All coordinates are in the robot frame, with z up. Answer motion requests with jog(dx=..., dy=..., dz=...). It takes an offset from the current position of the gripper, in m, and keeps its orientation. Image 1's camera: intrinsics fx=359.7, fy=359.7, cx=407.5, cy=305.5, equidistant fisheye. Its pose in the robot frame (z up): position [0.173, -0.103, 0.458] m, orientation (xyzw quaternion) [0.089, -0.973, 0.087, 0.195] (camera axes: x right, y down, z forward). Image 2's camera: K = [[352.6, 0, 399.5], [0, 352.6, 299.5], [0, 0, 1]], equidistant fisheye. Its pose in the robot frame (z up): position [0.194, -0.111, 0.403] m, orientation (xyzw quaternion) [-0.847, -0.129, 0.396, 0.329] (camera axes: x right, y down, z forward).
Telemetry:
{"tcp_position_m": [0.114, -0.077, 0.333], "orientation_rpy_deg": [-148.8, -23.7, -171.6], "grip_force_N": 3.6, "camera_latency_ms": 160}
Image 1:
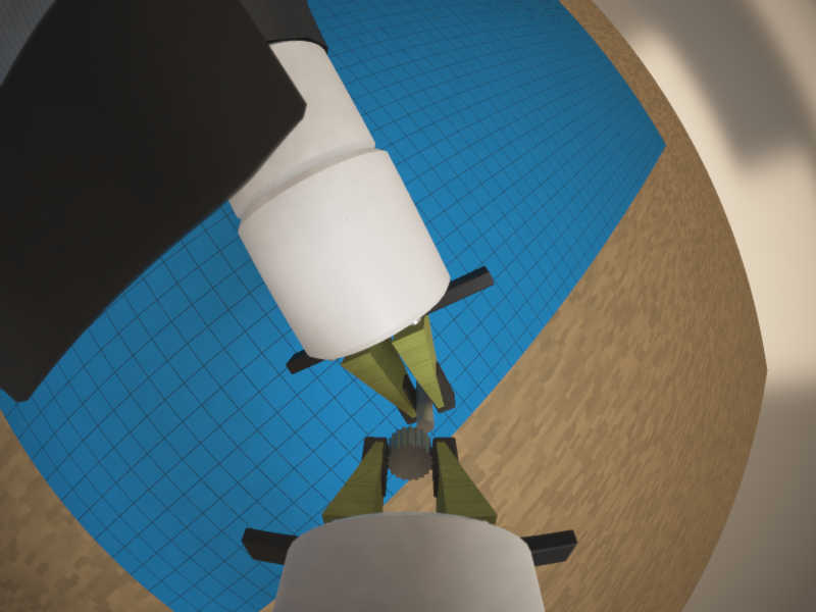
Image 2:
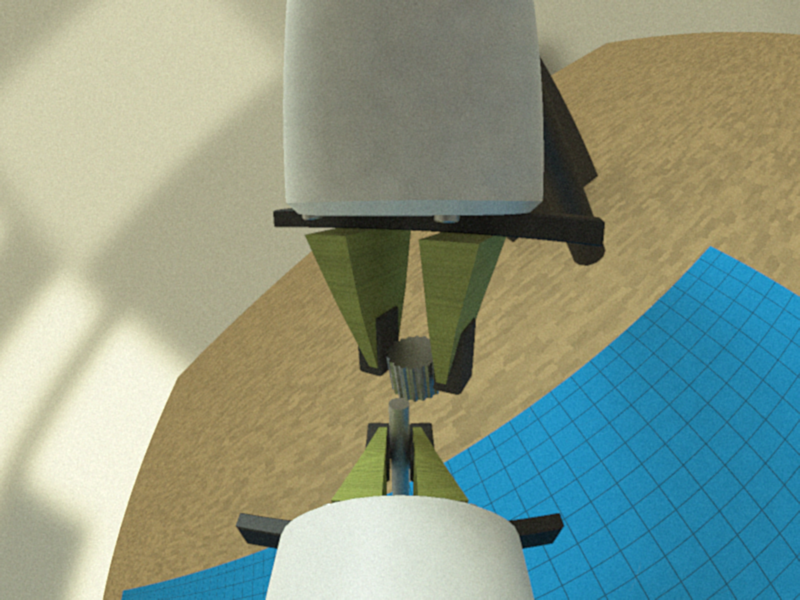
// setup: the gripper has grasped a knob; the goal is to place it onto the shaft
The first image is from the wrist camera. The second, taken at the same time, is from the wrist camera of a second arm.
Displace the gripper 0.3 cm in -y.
jog(dx=0.000, dy=-0.003, dz=0.000)
